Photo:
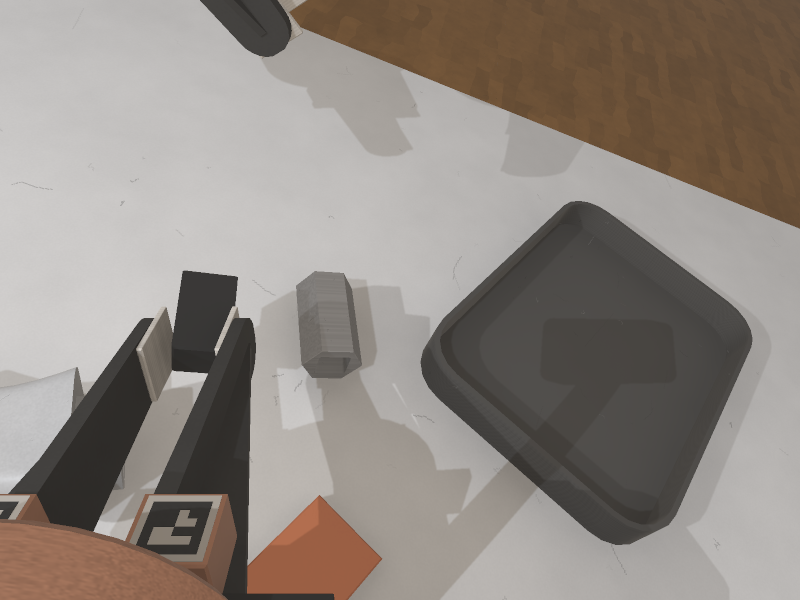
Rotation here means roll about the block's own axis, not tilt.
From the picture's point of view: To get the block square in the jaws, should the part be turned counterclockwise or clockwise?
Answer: counterclockwise
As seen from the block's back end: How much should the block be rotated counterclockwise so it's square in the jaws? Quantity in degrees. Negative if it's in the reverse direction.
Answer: 17
